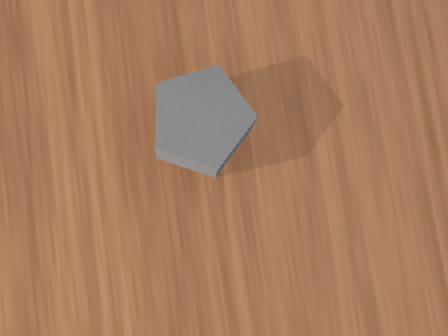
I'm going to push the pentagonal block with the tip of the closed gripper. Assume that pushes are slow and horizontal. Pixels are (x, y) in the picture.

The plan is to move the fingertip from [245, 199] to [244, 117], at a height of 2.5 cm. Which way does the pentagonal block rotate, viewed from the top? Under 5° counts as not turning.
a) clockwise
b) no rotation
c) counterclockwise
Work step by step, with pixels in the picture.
In the picture, it goes mostly up.
The center of mass is at [200, 122].
The push's line passes right of the center of mass.
Pushing up, right of the center of mass, turns it counterclockwise.
Answer: c
